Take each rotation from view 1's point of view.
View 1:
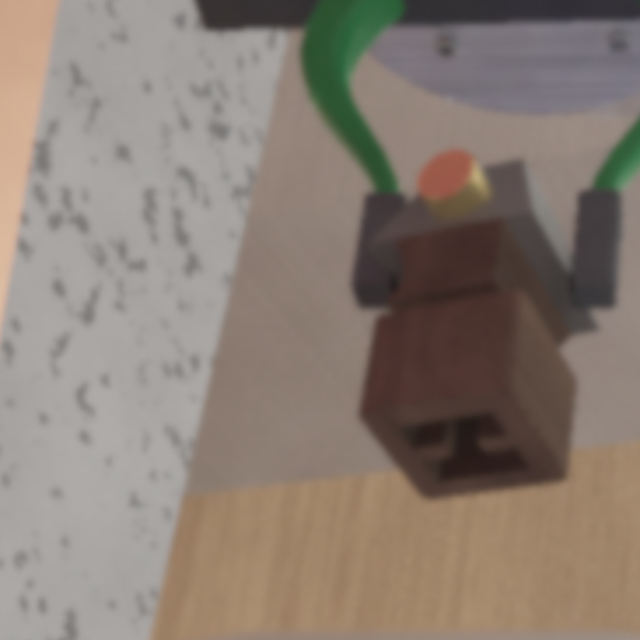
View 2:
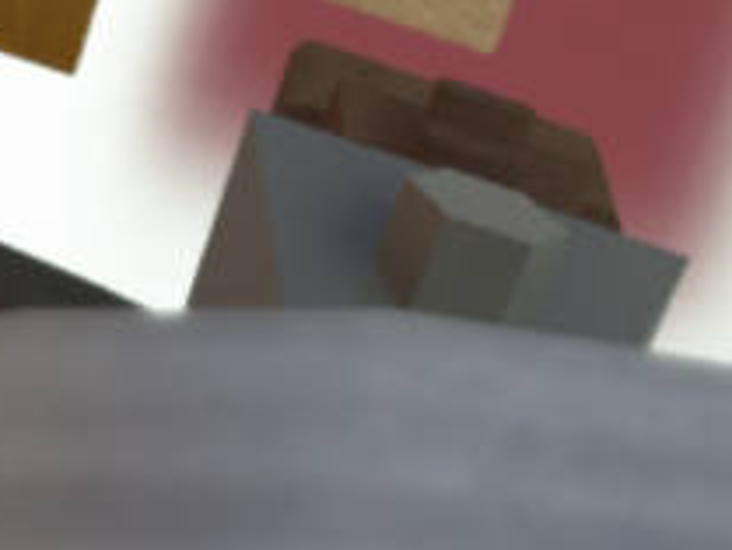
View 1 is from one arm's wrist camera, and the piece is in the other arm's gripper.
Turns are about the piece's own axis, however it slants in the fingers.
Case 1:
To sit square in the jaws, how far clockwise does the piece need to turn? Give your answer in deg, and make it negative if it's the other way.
16
